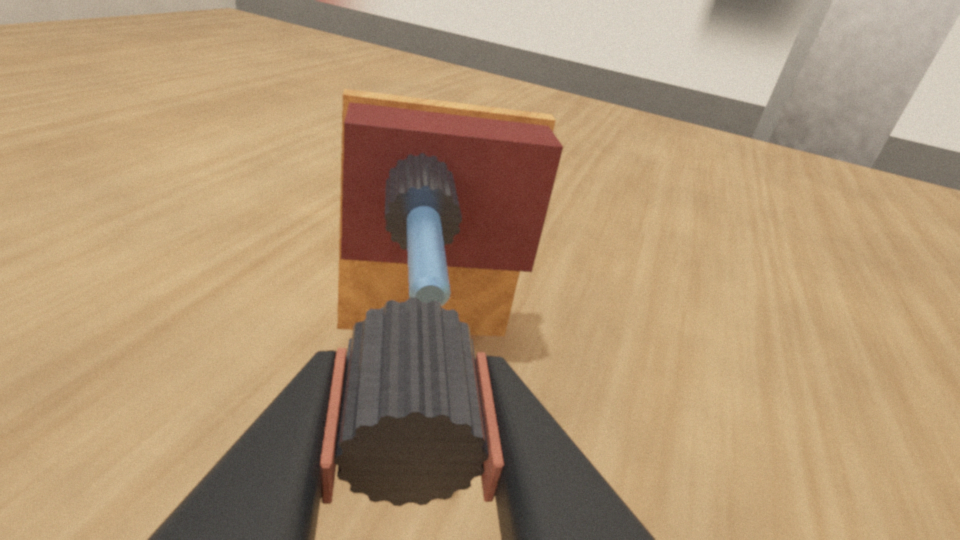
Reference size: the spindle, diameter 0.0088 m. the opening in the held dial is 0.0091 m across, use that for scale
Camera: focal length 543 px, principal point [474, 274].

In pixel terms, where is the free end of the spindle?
[430, 297]
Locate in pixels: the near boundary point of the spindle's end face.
[429, 285]
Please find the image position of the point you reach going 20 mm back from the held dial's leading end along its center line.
[412, 447]
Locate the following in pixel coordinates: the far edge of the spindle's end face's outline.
[430, 308]
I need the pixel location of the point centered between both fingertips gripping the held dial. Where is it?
[410, 368]
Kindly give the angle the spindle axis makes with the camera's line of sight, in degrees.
36°
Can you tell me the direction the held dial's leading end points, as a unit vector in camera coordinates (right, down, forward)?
[-0.10, -0.59, 0.80]
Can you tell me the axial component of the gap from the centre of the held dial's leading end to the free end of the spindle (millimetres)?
24 mm
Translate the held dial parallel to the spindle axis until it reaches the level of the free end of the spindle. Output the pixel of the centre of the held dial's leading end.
[408, 267]
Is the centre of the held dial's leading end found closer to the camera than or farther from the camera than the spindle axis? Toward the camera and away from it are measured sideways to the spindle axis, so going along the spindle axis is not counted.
closer
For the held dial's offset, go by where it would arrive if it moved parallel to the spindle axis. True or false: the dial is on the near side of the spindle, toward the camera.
True
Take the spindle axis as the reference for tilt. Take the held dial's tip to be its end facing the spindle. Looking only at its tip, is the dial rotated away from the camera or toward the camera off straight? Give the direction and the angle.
Toward the camera, 2°
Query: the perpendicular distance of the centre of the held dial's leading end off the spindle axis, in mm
9 mm
